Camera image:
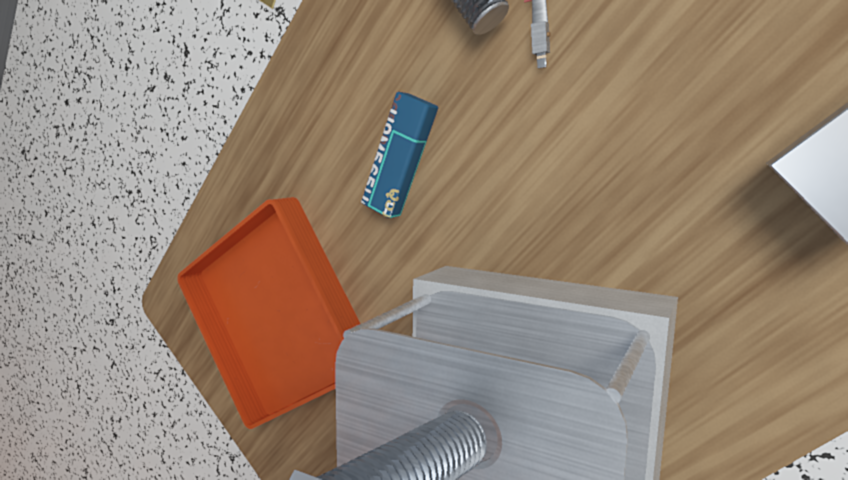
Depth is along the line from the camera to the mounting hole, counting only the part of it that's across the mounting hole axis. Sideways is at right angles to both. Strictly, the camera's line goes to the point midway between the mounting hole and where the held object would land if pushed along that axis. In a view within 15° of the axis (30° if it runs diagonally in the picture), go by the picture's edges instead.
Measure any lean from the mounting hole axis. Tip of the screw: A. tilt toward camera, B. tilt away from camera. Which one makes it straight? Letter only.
A
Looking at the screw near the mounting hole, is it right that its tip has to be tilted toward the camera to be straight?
Yes
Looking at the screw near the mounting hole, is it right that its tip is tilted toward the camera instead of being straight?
No
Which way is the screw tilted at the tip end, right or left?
Right
